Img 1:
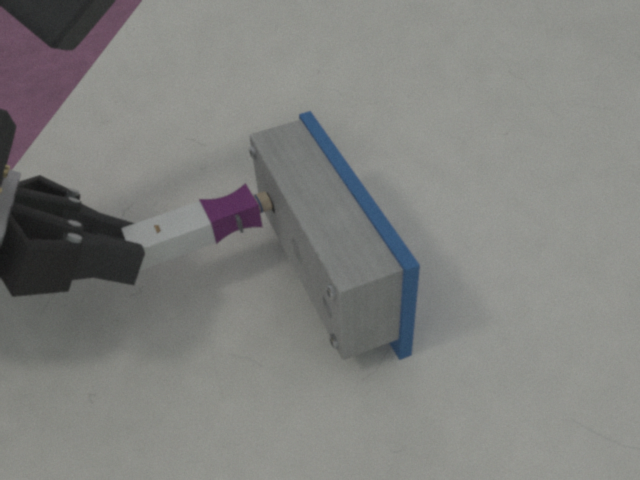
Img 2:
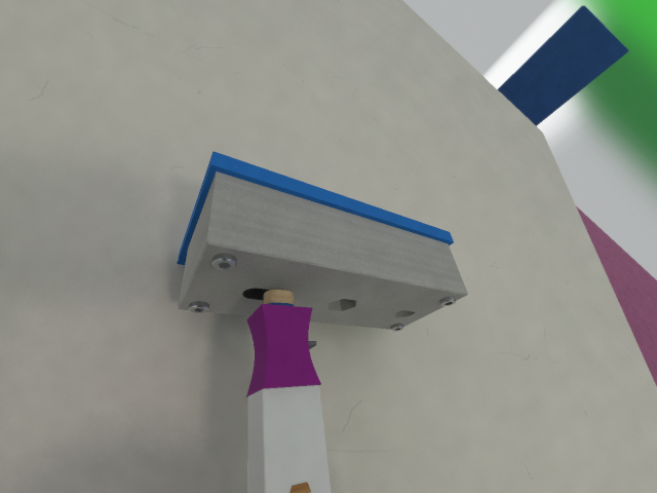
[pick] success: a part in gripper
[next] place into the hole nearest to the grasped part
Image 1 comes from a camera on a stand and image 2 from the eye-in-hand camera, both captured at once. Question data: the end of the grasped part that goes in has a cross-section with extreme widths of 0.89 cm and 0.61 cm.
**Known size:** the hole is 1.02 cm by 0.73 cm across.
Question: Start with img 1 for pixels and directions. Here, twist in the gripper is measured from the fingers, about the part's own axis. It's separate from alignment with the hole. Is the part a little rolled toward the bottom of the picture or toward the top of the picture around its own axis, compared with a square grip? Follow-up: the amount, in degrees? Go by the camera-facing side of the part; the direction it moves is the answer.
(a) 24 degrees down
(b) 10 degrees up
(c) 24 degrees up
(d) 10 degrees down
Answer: a
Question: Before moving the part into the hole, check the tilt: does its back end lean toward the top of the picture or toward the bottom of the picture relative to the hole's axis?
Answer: down
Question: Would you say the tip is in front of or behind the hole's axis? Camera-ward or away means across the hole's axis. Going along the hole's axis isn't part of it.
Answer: in front
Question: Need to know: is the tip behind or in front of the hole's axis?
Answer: in front
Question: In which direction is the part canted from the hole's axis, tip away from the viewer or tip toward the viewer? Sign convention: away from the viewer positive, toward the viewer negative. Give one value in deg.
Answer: +1
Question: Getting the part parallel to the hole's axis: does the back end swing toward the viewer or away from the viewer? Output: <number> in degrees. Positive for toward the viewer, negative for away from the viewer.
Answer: -1
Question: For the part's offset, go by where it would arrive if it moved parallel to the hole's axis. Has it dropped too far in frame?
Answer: No
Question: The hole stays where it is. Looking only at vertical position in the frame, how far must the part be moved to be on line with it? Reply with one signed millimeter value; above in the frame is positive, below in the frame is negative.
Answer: -1.4 mm
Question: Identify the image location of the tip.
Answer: (268, 200)
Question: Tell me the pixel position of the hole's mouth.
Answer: (270, 202)
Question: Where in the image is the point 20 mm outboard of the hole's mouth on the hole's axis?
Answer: (225, 217)
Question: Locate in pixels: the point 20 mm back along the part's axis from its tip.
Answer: (222, 216)
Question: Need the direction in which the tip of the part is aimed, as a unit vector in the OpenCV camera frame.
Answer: [0.91, -0.35, 0.25]
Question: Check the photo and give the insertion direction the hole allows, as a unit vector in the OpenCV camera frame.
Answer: [0.92, -0.31, 0.23]
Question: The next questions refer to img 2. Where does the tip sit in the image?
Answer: (278, 294)
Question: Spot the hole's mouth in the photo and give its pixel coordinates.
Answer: (259, 294)
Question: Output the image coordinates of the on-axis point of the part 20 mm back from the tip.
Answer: (282, 364)
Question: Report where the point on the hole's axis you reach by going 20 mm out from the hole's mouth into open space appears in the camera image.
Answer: (259, 362)
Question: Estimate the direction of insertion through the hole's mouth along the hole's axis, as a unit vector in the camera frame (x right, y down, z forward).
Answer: [-0.11, -0.83, 0.55]
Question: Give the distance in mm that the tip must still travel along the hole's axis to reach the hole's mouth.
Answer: 1.8 mm
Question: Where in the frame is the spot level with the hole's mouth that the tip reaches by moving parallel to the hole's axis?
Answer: (278, 288)
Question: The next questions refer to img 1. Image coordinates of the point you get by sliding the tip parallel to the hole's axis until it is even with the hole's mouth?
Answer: (272, 198)
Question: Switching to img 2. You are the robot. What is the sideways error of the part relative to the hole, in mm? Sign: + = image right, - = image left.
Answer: +5.5 mm
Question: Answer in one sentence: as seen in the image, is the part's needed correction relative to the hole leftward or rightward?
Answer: Its needed correction is leftward.
